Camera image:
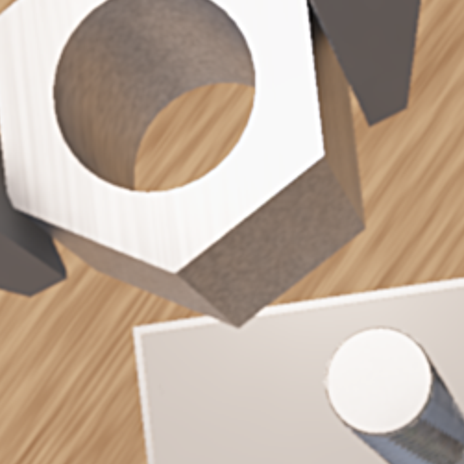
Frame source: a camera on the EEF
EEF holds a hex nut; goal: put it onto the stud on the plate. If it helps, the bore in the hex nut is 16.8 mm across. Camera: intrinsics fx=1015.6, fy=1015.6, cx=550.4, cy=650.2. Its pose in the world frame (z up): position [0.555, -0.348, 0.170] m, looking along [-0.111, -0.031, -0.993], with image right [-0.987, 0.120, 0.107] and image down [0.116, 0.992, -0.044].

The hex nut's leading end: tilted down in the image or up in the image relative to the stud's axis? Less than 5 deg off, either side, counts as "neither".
neither
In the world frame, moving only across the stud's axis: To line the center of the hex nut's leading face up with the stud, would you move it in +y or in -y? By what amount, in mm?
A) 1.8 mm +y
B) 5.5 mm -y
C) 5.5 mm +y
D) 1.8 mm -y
C
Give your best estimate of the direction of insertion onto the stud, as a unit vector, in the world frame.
[-0.18, 0.00, -0.98]
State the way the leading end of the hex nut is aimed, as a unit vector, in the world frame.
[-0.18, 0.00, -0.98]
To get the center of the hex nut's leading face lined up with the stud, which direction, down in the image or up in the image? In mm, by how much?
down, 5.2 mm
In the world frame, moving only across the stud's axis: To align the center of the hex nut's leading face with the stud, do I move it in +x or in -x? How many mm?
-x, 2.1 mm
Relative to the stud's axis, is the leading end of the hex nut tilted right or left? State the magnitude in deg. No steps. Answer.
0 deg
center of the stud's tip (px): (378, 380)
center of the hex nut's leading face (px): (222, 172)
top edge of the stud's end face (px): (378, 329)
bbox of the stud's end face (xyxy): [327, 329, 429, 432]
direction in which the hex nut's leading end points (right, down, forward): [0.07, 0.02, 1.00]
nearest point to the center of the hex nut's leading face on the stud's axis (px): (251, 227)
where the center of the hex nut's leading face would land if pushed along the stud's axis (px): (359, 344)
